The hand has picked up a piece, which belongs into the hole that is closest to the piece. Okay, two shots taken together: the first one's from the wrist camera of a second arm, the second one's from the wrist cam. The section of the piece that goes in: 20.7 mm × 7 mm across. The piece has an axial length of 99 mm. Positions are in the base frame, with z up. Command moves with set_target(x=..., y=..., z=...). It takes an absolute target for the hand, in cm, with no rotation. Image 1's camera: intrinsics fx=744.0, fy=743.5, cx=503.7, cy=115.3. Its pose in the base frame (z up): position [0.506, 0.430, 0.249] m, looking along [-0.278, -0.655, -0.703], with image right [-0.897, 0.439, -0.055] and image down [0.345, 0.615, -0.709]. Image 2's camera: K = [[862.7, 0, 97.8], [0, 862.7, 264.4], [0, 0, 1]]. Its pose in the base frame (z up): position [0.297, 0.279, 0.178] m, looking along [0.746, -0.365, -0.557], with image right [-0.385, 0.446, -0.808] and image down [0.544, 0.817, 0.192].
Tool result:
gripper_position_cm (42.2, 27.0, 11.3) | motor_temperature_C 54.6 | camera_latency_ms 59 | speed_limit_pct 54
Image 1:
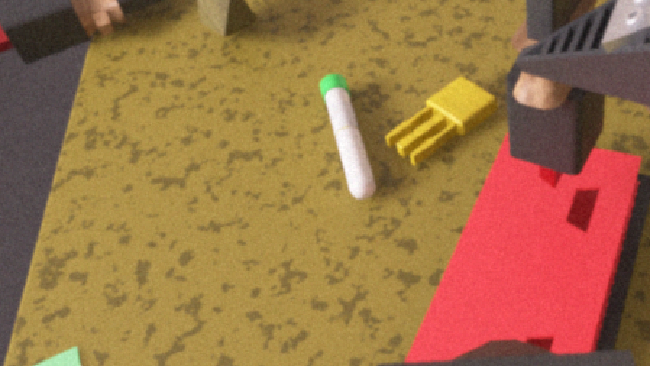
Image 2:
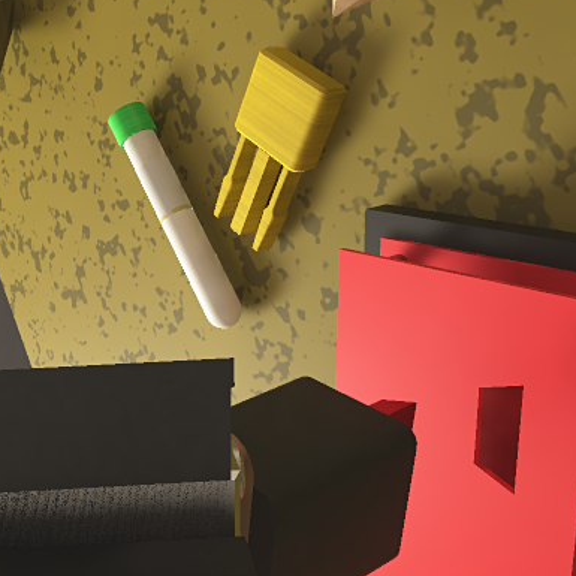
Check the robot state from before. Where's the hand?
(42.2, 27.0, 11.3)
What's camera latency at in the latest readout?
59 ms
